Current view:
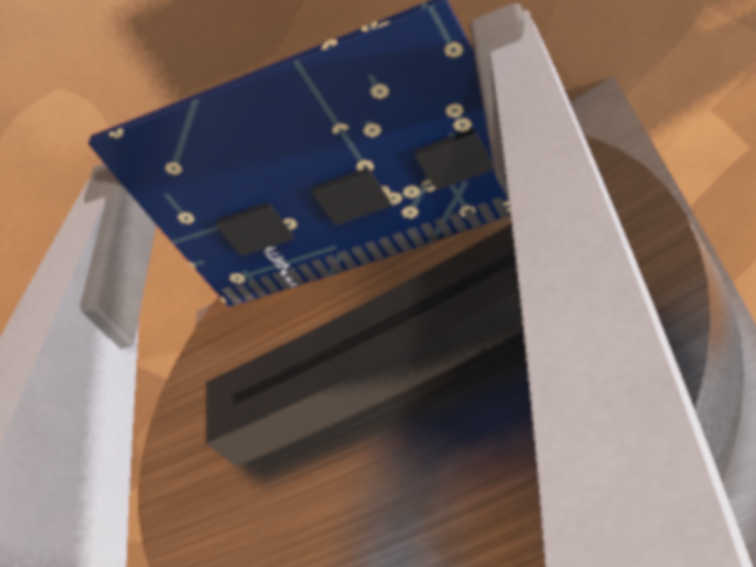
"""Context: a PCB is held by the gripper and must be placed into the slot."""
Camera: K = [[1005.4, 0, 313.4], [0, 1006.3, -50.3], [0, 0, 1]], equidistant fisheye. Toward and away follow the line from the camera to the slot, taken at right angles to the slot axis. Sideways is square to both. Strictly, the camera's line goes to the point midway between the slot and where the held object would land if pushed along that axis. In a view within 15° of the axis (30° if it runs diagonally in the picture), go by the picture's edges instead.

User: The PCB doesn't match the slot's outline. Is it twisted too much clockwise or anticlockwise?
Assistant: clockwise
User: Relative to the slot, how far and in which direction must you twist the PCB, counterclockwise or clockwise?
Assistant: Twist it 7.5° counterclockwise.
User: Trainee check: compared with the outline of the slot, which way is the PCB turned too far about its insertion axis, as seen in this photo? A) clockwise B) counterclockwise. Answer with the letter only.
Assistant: A
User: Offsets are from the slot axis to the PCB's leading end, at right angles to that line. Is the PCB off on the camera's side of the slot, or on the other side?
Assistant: the other side
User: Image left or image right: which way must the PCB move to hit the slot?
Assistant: Image left
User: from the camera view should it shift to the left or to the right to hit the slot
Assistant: to the left
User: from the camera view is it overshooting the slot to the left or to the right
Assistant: to the right
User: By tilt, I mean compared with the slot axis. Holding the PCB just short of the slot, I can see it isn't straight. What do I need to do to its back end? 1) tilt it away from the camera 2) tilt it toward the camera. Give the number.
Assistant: 1
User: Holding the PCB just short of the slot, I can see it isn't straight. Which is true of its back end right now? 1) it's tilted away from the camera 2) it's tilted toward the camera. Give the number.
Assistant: 2
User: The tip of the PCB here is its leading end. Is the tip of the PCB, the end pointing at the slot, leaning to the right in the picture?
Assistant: No
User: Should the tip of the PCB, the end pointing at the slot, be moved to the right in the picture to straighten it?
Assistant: Yes
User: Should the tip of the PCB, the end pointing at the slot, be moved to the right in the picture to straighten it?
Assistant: Yes
